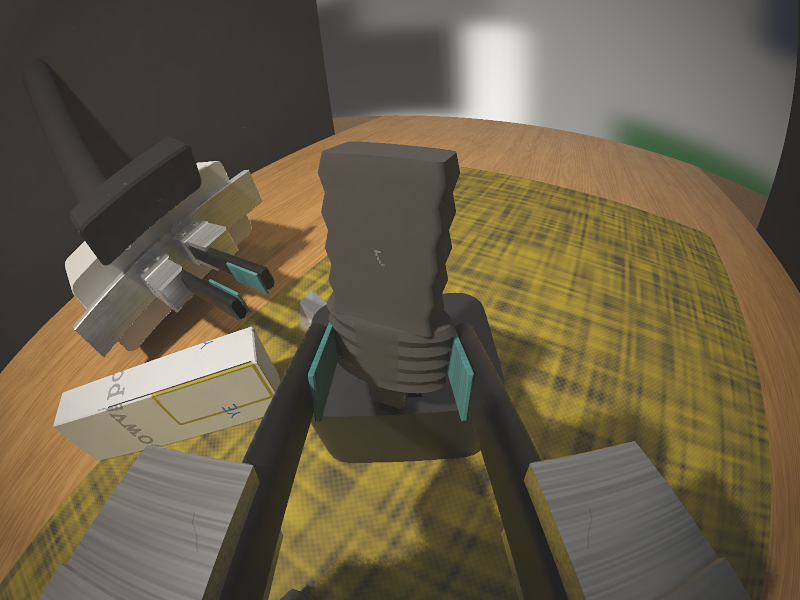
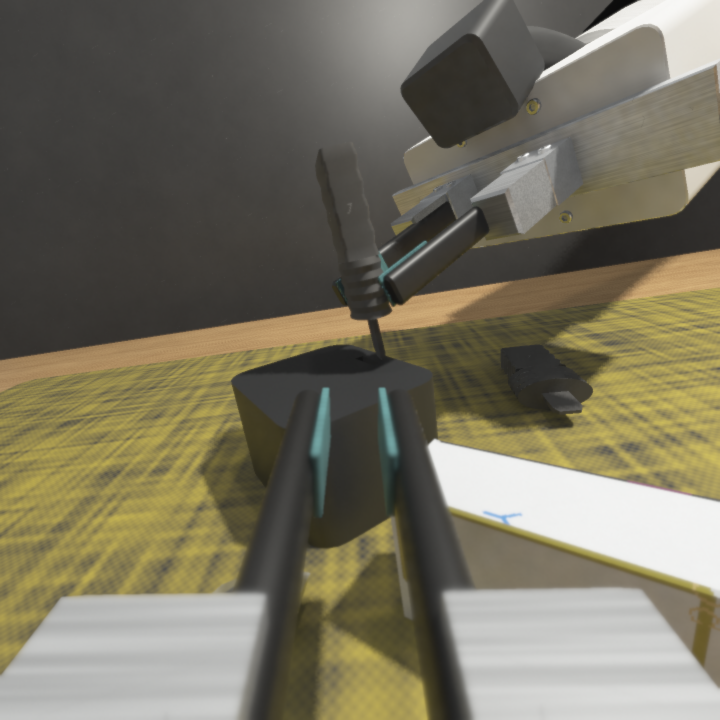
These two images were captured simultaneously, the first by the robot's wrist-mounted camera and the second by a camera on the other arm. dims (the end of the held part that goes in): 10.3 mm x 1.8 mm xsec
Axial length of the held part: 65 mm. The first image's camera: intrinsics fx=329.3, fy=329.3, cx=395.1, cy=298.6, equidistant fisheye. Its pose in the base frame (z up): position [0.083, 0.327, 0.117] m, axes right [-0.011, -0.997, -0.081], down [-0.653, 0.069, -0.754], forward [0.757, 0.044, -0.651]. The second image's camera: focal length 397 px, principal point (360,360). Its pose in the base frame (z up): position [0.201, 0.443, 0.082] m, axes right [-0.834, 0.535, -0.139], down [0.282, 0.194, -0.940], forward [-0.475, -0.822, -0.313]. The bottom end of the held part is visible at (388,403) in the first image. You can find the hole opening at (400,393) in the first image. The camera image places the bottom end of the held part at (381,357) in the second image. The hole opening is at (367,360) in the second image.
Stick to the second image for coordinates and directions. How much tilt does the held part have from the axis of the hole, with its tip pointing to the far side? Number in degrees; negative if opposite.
-3
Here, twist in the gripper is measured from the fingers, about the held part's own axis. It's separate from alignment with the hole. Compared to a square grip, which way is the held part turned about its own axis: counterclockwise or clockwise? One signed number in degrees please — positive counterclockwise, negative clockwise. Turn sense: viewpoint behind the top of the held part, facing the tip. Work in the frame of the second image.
-22
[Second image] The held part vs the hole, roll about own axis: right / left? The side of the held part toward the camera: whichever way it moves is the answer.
Left
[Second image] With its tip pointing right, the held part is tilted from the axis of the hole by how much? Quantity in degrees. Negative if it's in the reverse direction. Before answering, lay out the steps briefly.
Tip at (381,357)
50 mm back along its center line: (344,206)
If it were straight, that would be at (361,201)
The difference has a component of 16.6 px left
At about 3.27 px/mm, that's 16.6 / 3.27 = 5.1 mm
Its top leans asin(5.1 / 50) = 6° that way, so its tip points right
Final answer: 6
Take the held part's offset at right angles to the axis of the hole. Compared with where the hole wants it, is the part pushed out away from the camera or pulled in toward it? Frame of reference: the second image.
Pulled in
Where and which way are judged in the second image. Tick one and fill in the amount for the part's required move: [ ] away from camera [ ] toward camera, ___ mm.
Away from camera, 1.1 mm
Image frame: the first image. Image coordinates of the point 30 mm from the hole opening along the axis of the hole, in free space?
(390,316)
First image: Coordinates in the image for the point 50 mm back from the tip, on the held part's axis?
(388,233)
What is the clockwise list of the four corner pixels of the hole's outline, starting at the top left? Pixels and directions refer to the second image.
(354,358), (362,356), (381,362), (373,365)
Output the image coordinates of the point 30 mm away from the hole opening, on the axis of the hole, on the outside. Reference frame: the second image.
(355,273)
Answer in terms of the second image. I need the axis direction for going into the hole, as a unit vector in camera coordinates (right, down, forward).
[0.14, 0.94, 0.31]
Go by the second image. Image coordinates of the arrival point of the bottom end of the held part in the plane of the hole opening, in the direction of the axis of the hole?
(381,359)
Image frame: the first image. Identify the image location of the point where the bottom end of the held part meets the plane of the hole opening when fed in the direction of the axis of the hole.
(388,404)
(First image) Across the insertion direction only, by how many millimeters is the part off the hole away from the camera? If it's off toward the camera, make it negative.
-3.0 mm
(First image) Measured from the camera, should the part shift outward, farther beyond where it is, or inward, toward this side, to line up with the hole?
Outward
